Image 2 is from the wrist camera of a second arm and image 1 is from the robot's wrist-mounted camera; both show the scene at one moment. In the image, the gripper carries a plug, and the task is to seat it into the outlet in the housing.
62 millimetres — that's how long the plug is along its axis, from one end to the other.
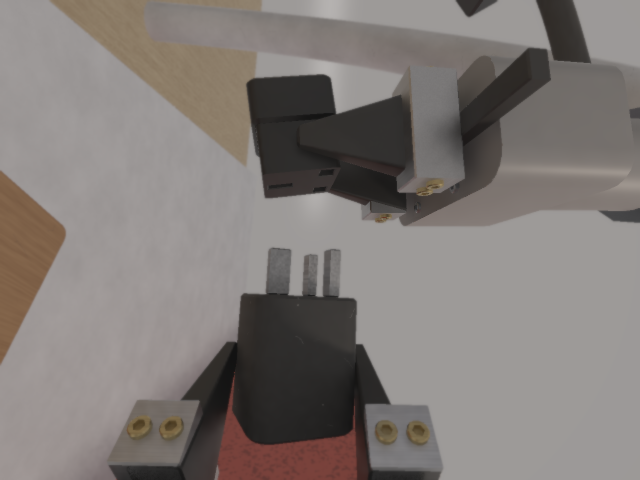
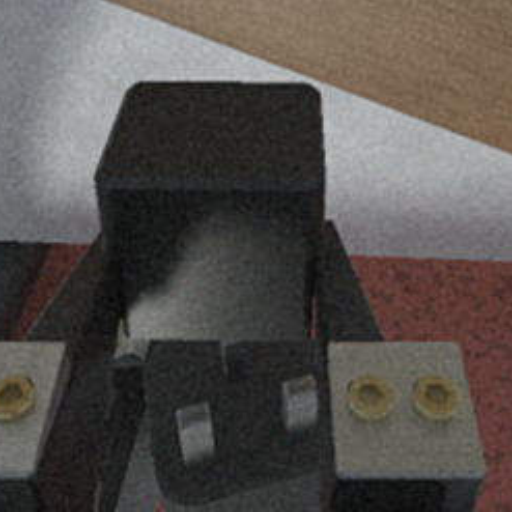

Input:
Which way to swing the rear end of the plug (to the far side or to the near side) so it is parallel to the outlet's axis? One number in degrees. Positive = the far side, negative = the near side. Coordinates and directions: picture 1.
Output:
1.2
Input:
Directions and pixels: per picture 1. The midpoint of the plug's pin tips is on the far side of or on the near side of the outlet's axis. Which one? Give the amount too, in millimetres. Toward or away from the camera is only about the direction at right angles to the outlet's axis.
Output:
far side, 2 mm
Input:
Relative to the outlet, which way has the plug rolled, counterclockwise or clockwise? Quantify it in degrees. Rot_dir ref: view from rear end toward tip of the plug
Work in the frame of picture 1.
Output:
clockwise, 16.1 degrees
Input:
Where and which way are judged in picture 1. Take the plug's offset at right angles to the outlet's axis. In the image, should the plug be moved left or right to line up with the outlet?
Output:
Right
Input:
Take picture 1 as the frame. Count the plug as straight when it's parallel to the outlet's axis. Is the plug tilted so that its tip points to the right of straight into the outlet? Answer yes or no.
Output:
yes
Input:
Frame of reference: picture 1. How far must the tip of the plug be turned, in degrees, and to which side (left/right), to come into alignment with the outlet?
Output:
10.7 degrees, left
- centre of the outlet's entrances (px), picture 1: (299, 184)
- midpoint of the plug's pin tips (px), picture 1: (298, 250)
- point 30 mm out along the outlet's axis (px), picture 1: (309, 259)
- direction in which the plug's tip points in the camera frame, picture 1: [0.04, -0.99, 0.15]
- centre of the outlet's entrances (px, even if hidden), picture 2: (223, 279)
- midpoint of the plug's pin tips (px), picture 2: (237, 357)
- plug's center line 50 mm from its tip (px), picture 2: (243, 462)
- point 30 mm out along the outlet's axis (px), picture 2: (227, 386)
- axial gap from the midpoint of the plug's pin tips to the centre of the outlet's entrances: 26 mm
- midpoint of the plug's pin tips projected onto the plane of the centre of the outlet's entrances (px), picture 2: (234, 265)
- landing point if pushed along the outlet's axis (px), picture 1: (290, 186)
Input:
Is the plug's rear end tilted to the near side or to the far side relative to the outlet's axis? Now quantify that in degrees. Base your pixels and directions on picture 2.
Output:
far side, 10.7 degrees
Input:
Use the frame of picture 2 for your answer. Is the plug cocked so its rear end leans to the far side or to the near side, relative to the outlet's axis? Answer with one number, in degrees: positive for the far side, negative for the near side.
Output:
10.7
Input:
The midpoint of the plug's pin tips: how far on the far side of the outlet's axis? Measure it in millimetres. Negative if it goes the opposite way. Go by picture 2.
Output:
3
